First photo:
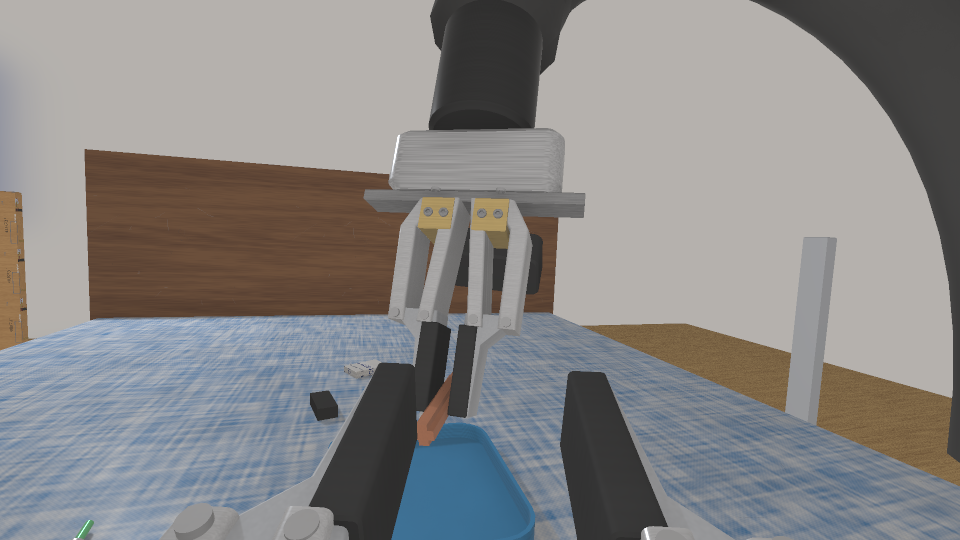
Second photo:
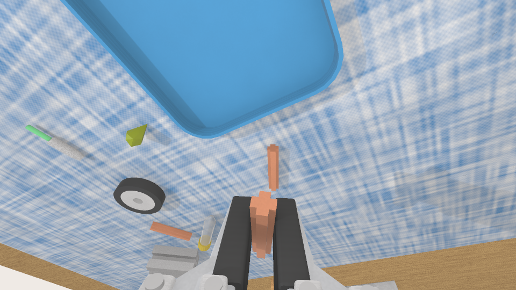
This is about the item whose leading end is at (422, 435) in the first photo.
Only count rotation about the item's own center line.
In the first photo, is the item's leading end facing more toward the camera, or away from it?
Toward
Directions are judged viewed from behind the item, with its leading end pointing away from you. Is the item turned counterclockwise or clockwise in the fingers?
Clockwise
